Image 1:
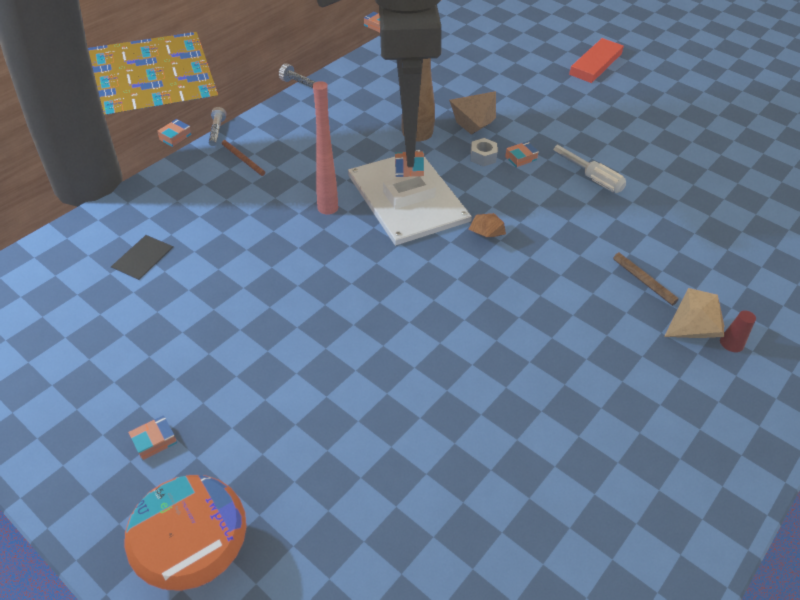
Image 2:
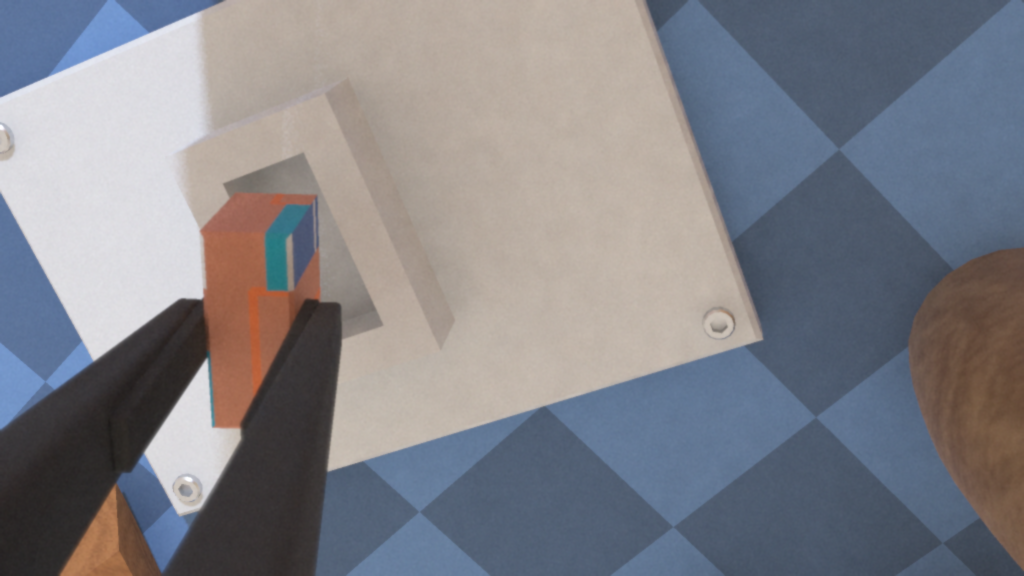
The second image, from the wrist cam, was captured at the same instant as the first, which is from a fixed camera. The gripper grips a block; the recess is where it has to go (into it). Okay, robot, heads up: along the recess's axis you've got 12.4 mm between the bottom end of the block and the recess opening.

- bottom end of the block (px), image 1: (409, 173)
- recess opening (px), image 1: (409, 184)
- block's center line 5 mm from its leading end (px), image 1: (409, 169)
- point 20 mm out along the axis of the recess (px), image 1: (410, 167)
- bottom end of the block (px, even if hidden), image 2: (281, 283)
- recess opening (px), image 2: (304, 255)
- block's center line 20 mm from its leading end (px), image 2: (249, 334)
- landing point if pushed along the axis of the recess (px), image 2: (307, 254)
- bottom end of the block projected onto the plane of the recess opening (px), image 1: (409, 184)
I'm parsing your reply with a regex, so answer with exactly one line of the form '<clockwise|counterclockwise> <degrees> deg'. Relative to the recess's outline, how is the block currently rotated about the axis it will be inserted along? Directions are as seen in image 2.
clockwise 23 deg
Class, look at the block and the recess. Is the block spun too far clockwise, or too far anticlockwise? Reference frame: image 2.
clockwise
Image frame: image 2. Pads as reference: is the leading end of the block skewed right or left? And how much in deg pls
0 degrees
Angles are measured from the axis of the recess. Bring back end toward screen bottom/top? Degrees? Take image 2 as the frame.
Toward screen bottom, 2°
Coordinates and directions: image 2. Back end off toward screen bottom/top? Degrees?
Toward screen top, 2°
